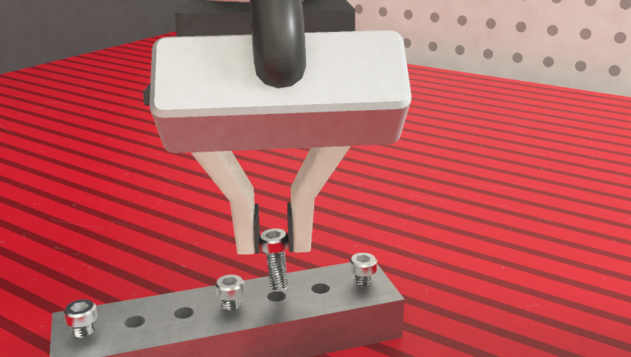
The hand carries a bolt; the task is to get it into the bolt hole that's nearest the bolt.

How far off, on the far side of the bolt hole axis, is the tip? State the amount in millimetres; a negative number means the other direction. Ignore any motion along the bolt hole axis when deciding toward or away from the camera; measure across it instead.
0
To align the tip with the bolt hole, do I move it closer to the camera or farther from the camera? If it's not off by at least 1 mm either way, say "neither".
neither
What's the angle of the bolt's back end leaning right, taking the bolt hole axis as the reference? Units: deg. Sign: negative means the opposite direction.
-4
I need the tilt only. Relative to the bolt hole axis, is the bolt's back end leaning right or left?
Left
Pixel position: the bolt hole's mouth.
(276, 296)
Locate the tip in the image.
(279, 286)
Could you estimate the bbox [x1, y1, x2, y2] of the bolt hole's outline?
[267, 291, 286, 301]
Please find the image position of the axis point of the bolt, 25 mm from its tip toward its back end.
(273, 236)
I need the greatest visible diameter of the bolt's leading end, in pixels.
18 px
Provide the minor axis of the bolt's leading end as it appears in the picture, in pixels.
9 px
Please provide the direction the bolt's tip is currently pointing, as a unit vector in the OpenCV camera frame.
[0.08, 0.91, 0.40]
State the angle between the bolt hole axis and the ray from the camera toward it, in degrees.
57°
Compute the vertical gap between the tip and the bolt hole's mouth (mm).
5 mm
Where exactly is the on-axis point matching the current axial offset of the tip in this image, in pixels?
(276, 286)
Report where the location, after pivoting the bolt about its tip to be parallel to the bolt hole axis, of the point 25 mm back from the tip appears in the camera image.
(277, 236)
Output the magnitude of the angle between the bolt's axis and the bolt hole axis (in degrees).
4°
